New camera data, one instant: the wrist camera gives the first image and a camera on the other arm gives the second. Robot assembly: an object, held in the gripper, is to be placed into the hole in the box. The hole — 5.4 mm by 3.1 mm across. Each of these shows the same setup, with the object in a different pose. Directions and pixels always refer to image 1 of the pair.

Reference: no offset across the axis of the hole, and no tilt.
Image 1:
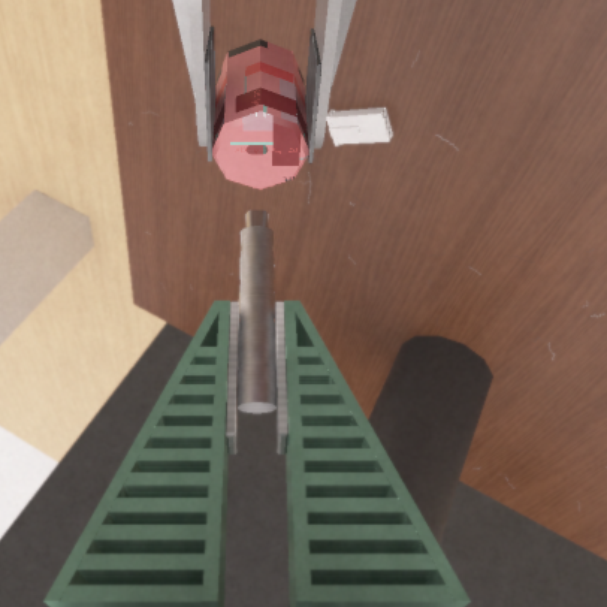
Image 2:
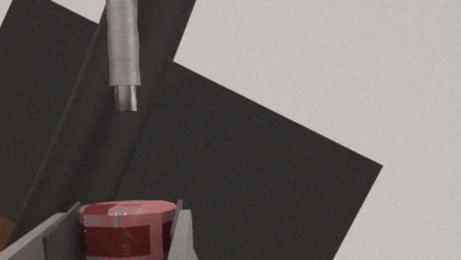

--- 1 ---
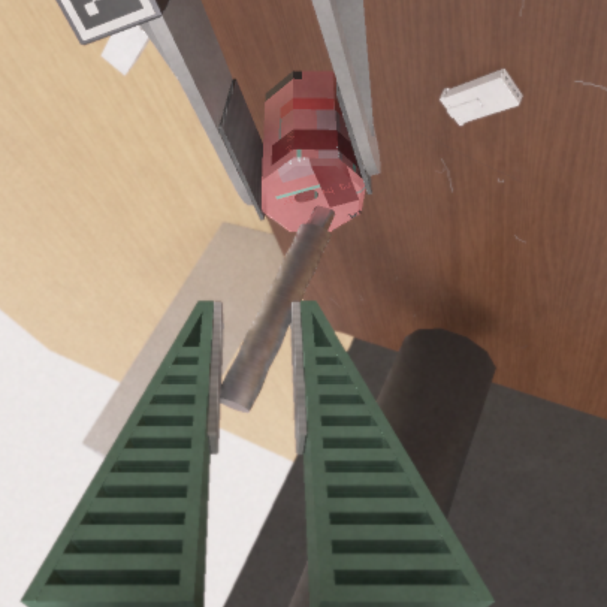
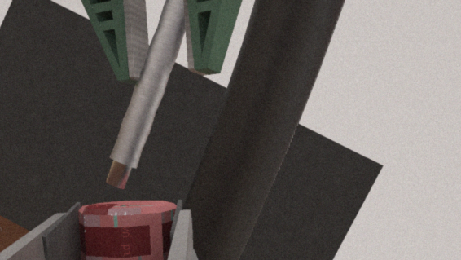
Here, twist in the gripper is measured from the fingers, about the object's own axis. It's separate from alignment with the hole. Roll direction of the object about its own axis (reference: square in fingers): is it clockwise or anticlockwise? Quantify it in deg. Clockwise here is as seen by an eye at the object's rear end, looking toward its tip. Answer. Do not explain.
8° anticlockwise
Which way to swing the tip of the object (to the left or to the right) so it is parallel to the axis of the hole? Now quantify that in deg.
22° left
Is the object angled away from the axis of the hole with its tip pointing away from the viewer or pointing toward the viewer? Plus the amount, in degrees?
5° toward
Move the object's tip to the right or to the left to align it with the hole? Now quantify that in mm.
3.9 mm left
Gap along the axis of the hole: 4.8 mm
